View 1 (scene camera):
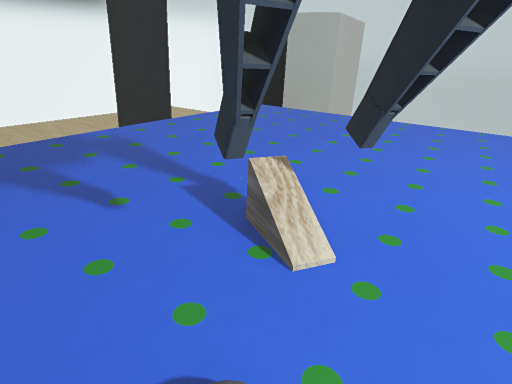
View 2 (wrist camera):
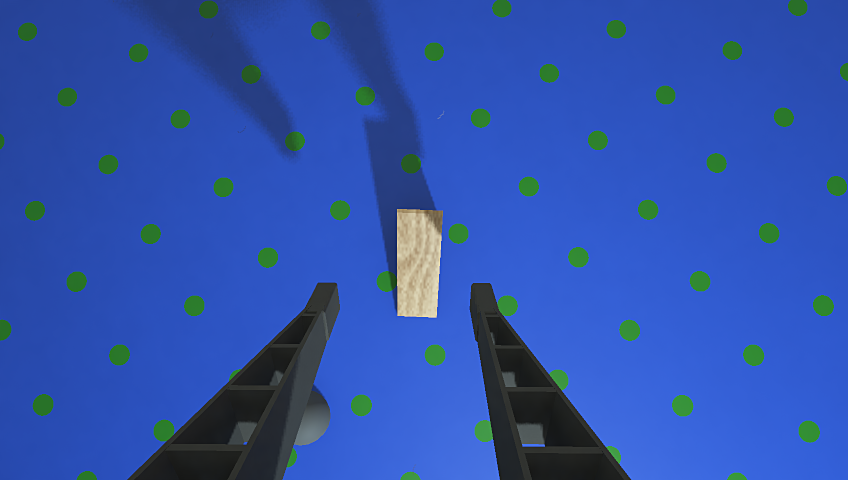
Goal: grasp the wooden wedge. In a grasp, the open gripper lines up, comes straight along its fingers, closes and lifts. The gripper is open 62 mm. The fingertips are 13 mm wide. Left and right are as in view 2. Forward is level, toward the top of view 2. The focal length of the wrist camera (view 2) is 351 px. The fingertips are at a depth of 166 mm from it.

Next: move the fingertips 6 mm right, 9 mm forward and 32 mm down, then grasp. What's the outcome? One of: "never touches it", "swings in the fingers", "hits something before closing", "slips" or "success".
never touches it

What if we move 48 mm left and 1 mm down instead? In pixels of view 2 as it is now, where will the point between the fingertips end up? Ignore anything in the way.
(303, 296)

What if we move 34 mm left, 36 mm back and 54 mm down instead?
(354, 347)

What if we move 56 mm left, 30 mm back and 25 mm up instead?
(259, 378)

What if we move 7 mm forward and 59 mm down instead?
(410, 276)

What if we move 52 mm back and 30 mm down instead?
(407, 387)

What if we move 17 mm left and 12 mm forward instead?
(368, 271)
